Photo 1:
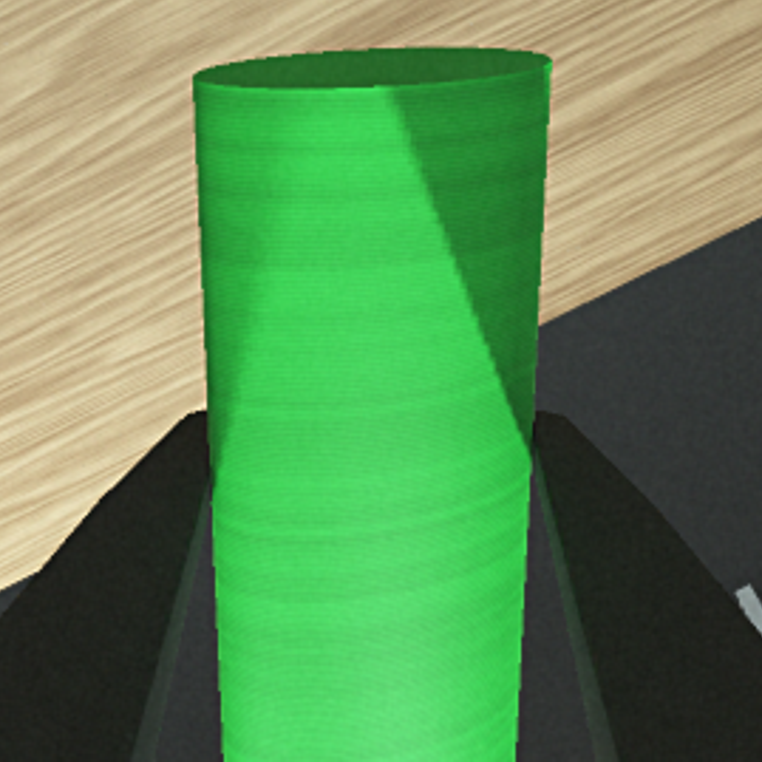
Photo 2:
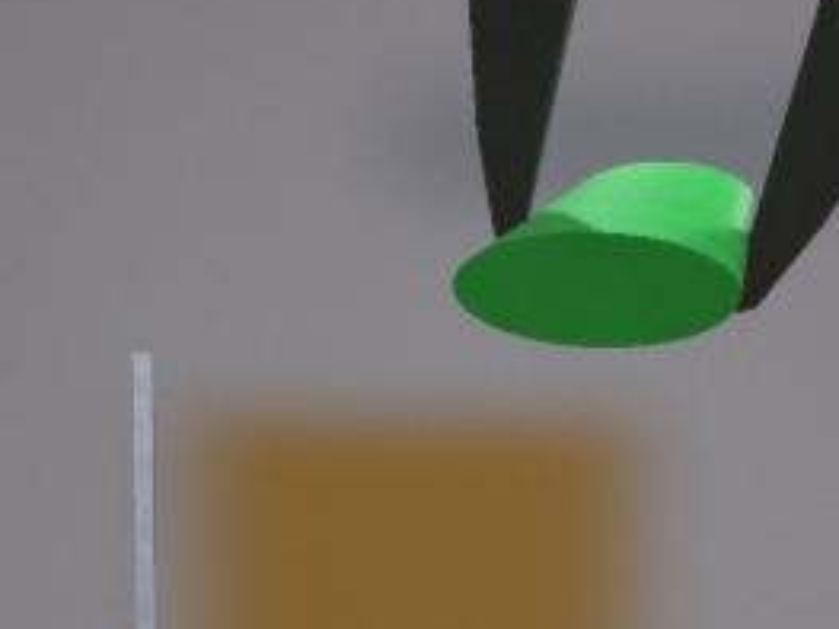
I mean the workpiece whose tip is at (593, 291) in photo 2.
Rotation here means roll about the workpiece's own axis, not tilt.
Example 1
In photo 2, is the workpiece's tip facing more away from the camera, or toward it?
Toward
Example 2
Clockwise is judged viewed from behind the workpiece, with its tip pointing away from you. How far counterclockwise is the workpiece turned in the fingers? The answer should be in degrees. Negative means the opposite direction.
-13
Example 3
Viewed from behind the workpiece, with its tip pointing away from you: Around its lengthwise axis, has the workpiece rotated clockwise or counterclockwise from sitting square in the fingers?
Clockwise
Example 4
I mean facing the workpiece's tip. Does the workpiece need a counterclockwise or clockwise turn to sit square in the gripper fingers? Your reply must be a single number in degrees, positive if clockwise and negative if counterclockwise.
13
